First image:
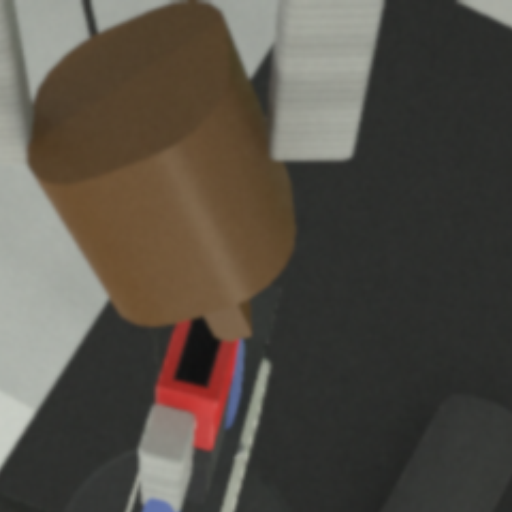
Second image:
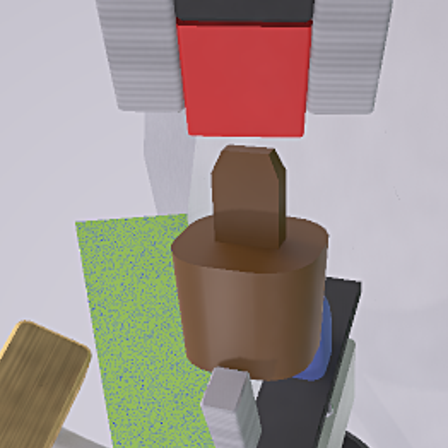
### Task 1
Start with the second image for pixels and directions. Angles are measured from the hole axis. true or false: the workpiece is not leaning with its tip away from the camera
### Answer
false
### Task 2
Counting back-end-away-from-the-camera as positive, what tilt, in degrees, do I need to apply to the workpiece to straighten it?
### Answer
25 degrees
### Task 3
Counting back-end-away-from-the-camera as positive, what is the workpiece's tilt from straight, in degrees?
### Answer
-25 degrees
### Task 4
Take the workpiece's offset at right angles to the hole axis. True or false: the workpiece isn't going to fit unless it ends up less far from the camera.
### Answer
True
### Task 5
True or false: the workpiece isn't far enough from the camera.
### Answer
False
